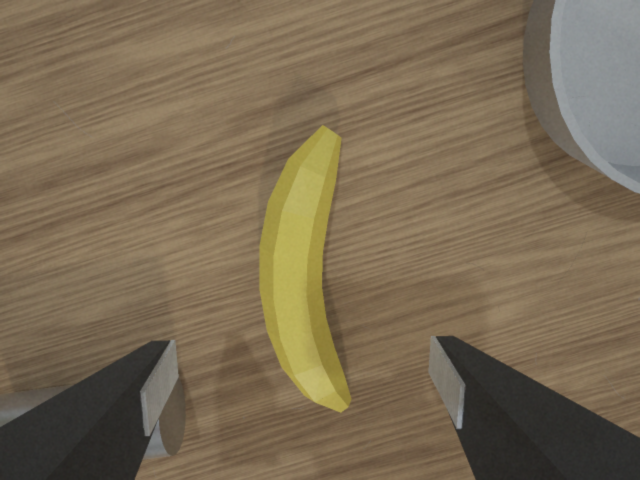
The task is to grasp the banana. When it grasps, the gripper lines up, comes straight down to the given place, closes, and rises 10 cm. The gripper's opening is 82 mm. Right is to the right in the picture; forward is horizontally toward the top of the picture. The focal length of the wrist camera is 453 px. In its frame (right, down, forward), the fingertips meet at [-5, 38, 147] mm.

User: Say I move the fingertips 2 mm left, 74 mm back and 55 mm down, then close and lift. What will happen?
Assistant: The fingers miss it, and close on air.

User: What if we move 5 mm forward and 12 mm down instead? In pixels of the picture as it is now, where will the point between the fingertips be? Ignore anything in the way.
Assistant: [304, 325]

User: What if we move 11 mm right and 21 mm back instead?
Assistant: [337, 410]
